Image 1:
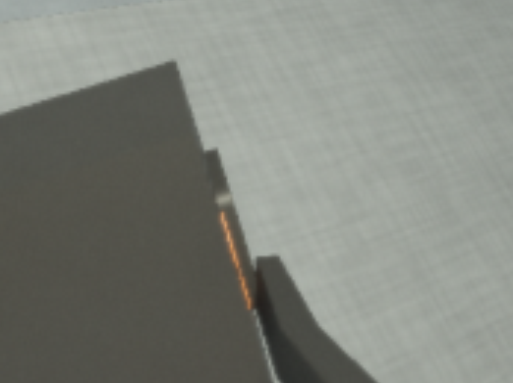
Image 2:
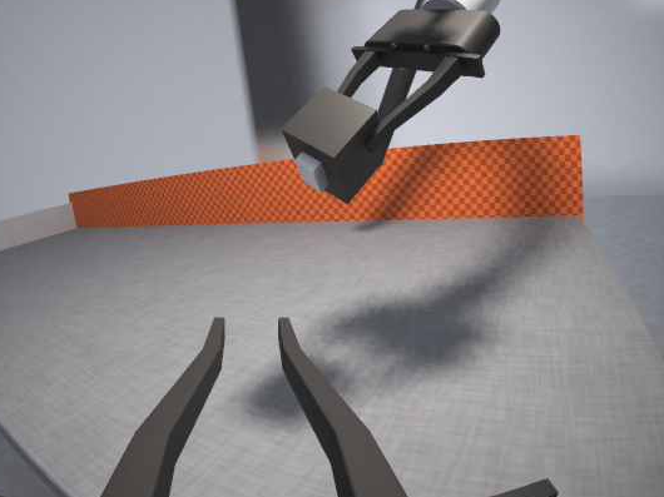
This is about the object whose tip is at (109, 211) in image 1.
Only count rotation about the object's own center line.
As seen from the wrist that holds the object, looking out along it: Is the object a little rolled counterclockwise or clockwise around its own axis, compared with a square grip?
Counterclockwise
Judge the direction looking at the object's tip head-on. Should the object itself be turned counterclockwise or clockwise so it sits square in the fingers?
Counterclockwise
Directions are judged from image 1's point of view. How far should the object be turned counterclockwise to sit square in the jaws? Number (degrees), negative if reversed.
-18
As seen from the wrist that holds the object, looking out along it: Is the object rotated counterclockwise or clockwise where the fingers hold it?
Counterclockwise
